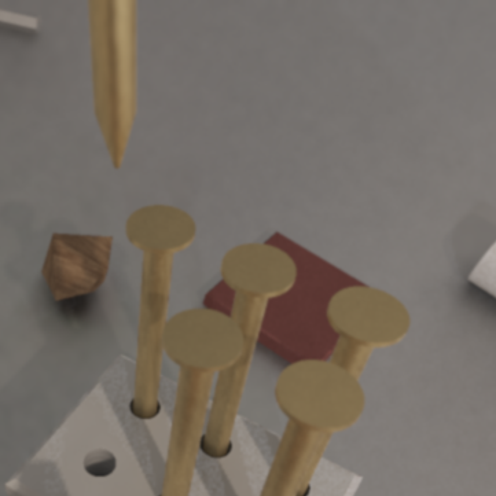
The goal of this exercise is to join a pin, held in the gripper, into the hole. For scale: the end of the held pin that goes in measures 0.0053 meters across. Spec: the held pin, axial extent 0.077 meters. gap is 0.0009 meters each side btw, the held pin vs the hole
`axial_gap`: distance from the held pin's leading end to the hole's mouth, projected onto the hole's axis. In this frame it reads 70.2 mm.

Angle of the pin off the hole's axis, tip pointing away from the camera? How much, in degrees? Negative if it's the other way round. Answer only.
-1.1
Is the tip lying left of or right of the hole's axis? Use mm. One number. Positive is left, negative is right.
-2
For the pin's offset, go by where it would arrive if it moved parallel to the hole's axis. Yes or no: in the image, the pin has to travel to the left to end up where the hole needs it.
Yes
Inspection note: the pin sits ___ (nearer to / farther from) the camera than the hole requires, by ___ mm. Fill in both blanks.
Farther from, 2 mm
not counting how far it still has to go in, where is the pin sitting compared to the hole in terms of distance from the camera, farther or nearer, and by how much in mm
farther, 2 mm
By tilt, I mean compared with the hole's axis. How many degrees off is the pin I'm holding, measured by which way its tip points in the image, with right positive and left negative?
2.7°
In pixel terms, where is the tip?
[117, 166]
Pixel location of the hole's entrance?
[99, 462]
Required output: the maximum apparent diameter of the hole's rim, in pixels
33
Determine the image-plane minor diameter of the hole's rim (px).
28
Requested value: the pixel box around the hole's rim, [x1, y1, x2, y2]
[83, 448, 116, 477]
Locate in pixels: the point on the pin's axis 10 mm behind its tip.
[114, 93]
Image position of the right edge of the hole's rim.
[116, 463]
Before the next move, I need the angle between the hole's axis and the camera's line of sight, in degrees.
32.0
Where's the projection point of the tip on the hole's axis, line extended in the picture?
[99, 176]
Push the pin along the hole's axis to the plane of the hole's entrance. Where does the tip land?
[110, 454]
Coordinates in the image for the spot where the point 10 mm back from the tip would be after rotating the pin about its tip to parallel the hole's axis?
[118, 94]
